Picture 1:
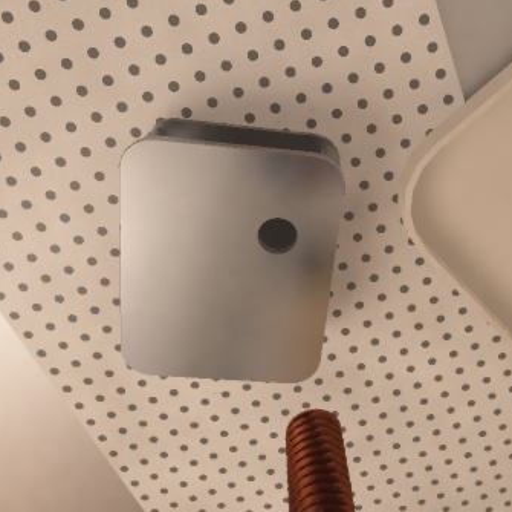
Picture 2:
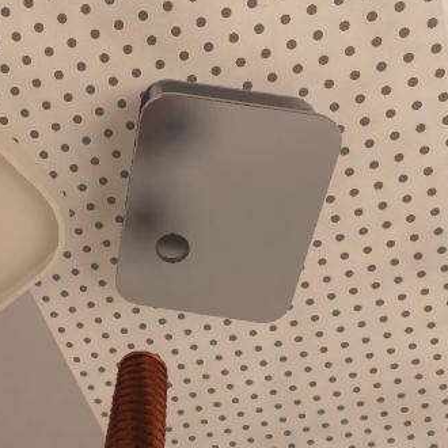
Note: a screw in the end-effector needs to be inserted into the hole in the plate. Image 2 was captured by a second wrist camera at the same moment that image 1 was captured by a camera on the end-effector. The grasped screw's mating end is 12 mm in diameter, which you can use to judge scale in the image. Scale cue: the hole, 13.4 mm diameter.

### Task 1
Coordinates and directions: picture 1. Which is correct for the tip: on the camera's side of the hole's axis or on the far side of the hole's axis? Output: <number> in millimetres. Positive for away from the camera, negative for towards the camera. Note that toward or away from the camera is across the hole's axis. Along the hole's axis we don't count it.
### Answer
10

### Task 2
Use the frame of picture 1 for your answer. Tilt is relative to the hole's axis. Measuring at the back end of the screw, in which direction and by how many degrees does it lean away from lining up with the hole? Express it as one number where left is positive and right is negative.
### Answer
-4°

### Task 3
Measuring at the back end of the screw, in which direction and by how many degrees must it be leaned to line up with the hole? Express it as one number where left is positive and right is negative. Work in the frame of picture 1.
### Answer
+4°
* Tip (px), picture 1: (313, 429)
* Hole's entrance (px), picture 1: (277, 236)
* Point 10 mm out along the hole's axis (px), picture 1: (275, 250)
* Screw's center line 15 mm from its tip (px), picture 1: (320, 497)
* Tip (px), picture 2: (143, 368)
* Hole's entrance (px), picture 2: (172, 248)
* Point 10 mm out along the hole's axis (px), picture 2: (173, 263)
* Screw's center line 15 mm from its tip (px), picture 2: (136, 429)
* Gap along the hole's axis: 68 mm
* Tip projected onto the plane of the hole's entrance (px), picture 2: (145, 223)
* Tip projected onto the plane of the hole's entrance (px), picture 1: (310, 264)
